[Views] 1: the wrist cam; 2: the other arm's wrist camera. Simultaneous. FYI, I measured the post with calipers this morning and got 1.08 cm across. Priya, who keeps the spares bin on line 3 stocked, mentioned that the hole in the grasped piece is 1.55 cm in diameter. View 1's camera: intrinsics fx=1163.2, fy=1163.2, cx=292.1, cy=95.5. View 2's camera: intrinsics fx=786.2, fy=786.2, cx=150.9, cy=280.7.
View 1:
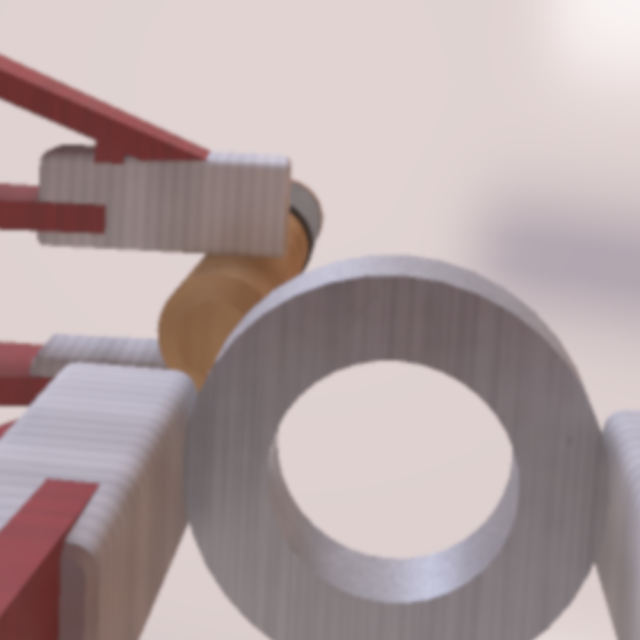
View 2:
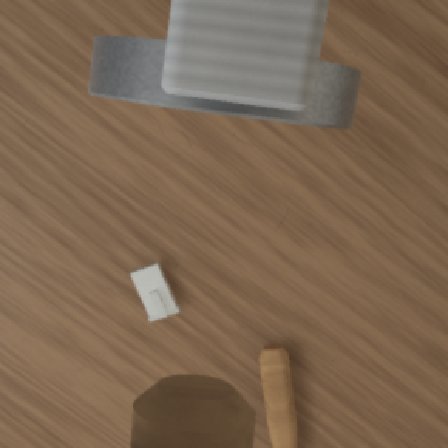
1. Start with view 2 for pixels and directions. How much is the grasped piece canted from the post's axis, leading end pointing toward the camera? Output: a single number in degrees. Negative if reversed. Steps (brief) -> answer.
Leading end at [218, 111]
10 mm back along its center line: [233, 7]
If it were straight, that would be at [226, 7]
The difference has a component of 0.6 px toward the camera
At about 1.54 px/mm, that's 0.6 / 1.54 = 0.4 mm
Its rear end leans asin(0.4 / 10) = 2° that way, so its leading end points away from the camera
Answer: -2

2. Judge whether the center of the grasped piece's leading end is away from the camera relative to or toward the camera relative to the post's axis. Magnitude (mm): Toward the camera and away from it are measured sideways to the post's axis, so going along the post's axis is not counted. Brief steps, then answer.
View 2: leading end at [218, 111], post at [195, 386]
View 1: leading end at [393, 447], post at [213, 339]
Let g be the gap along the axis, d the offset away from view 2's camera, and s the offset to the right in view 2
s ≈ 0.2 mm
In view 2 it looks 27.5 mm out along the axis: 0.95 g + 0.32 d = 27.5
In view 1 it looks 13.9 mm across the axis (right is positive): 0.9 d + 0.44 s = 13.9
Solving: g = 23.8 mm, d = 15.3 mm
Answer: Away, 15.3 mm

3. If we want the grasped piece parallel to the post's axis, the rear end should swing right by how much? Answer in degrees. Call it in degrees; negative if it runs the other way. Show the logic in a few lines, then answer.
Leading end at [218, 111]
10 mm back along its center line: [233, 7]
If it were straight, that would be at [226, 7]
The difference has a component of 7.5 px right
At about 10.26 px/mm, that's 7.5 / 10.26 = 0.7 mm
Its rear end leans asin(0.7 / 10) = 4° that way, so its leading end points left
Answer: -4

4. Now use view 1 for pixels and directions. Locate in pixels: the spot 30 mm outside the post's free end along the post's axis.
[146, 457]

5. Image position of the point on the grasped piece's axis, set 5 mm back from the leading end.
[391, 479]

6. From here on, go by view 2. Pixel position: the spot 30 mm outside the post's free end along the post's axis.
[222, 28]

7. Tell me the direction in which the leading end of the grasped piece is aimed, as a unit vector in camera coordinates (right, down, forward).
[-0.13, 0.96, 0.23]

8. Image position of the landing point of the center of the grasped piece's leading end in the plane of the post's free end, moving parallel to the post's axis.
[201, 340]

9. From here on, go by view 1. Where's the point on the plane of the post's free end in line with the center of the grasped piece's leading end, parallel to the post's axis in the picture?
[389, 355]

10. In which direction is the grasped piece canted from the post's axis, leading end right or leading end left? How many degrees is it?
Right, 2°

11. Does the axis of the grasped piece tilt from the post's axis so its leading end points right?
Yes

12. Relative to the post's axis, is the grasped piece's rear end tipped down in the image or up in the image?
Down

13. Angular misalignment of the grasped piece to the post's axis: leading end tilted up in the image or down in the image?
Up

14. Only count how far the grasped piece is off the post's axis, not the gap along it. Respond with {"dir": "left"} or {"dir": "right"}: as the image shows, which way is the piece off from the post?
{"dir": "right"}

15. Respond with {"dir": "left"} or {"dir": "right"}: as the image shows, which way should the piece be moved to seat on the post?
{"dir": "left"}
